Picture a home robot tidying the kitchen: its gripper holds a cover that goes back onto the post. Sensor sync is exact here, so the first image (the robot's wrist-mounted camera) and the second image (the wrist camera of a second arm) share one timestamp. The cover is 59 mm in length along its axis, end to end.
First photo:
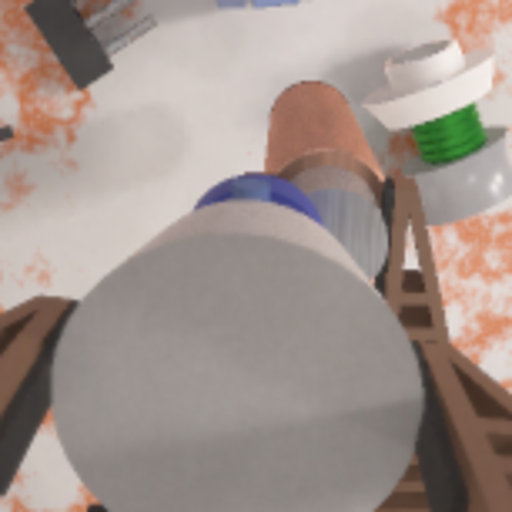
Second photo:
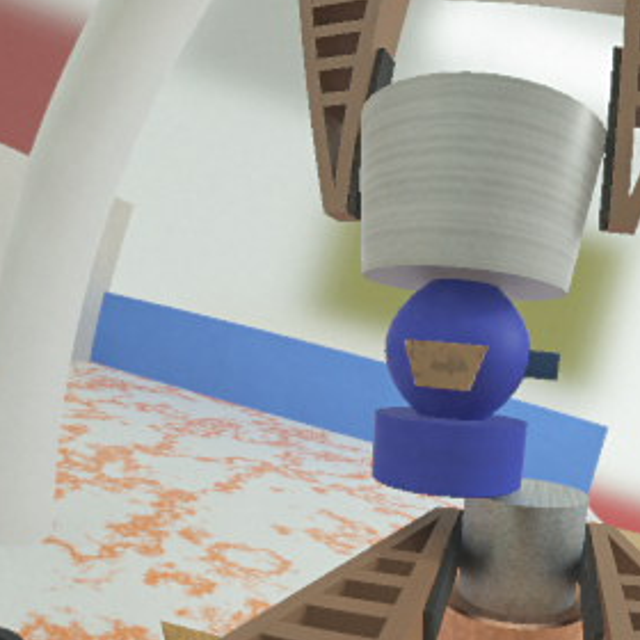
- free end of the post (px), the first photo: (331, 244)
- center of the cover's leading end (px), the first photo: (254, 242)
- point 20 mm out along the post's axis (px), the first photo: (338, 285)
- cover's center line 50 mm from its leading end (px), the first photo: (239, 375)
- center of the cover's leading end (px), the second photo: (446, 479)
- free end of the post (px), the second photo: (527, 491)
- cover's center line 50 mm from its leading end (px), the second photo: (477, 180)
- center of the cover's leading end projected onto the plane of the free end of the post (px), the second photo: (446, 481)
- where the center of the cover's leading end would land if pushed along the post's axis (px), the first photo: (255, 241)
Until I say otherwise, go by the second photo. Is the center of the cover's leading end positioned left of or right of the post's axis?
left
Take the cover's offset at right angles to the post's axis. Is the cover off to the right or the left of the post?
It's off to the left.
